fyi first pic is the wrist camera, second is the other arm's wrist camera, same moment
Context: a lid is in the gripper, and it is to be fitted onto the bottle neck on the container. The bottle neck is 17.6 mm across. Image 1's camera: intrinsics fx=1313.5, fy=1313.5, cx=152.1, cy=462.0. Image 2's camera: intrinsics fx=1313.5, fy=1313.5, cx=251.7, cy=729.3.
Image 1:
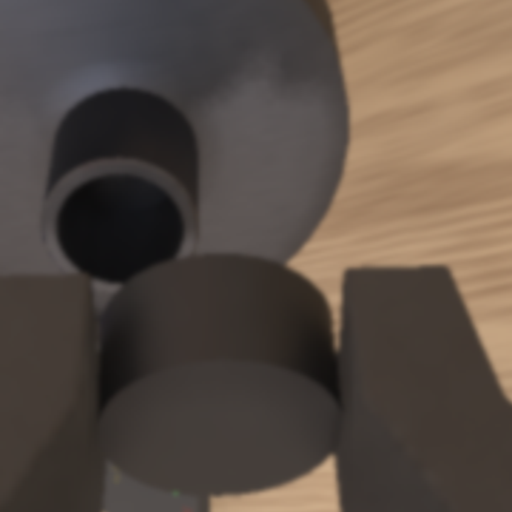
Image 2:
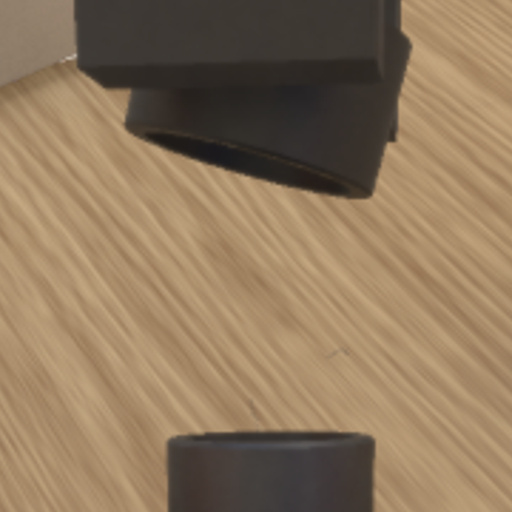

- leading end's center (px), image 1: [216, 328]
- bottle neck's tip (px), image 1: [120, 231]
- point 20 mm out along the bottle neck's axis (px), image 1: [112, 340]
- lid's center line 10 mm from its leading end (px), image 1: [219, 414]
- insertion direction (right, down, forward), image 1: [0.02, -0.67, 0.74]
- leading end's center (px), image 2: [248, 164]
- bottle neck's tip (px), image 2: [270, 436]
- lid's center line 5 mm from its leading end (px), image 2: [263, 103]
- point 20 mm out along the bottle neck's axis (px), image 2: [268, 180]
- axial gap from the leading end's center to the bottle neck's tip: 22.6 mm
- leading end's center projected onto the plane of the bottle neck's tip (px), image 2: [251, 429]
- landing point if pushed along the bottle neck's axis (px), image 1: [213, 204]

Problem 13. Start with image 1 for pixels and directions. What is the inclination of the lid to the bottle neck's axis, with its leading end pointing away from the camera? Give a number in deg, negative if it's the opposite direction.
-15

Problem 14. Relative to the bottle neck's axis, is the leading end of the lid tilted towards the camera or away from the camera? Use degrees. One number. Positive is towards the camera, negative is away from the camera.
15

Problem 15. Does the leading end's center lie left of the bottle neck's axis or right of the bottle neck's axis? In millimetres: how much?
right, 10.2 mm

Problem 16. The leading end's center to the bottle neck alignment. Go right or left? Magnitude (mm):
left, 10.2 mm

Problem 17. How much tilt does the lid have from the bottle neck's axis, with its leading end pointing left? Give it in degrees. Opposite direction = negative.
2

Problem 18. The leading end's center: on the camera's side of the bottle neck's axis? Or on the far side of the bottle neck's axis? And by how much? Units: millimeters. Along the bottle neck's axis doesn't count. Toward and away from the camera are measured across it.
camera's side, 3.7 mm

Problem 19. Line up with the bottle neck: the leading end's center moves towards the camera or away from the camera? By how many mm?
away, 3.7 mm
